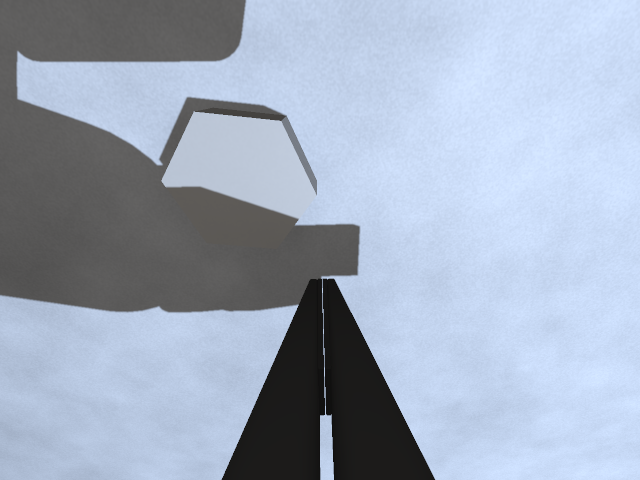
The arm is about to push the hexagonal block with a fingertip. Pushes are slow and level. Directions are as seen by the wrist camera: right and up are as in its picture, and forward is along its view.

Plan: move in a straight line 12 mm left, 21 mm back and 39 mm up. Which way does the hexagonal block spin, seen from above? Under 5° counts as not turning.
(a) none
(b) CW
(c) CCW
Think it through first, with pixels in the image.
The push goes from (322, 299) to (275, 163).
In the image, it goes mostly up.
The center of mass is at (245, 180).
The push's line passes right of the center of mass.
Pushing up, right of the center of mass, turns it counterclockwise.
Answer: c
